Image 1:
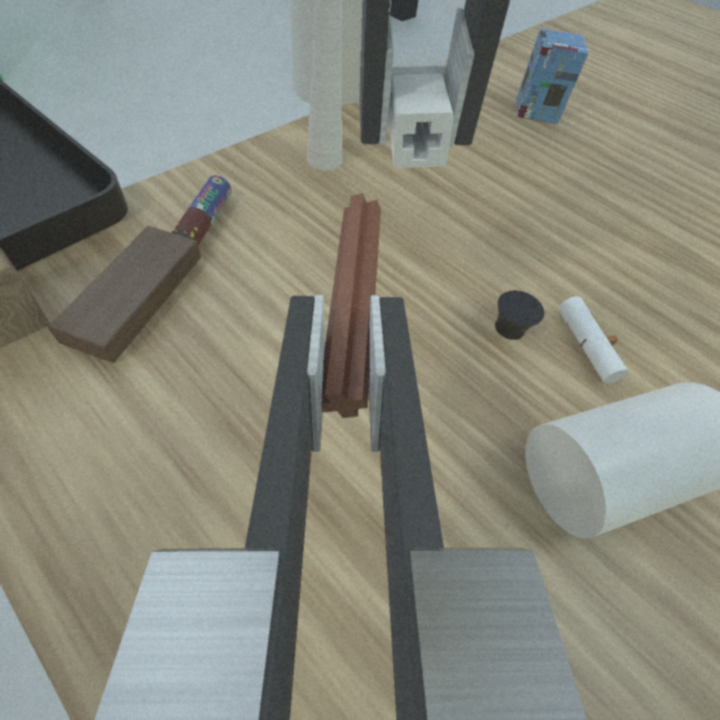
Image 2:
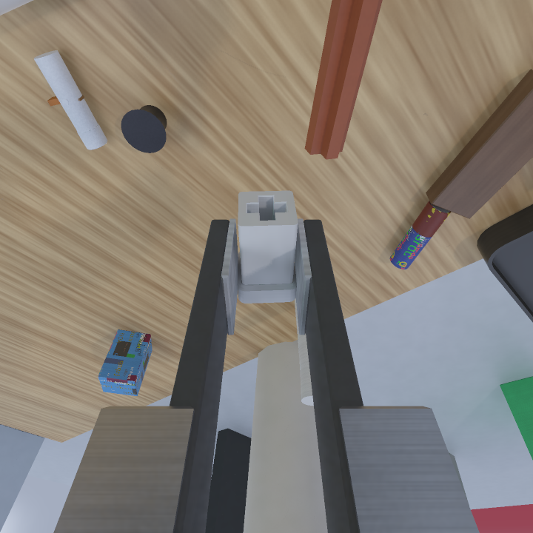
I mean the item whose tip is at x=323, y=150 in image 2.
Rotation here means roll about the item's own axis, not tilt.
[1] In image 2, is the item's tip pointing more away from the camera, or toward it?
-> away
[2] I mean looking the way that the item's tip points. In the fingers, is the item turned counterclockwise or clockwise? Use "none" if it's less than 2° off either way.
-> counterclockwise
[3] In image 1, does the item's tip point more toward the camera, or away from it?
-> away
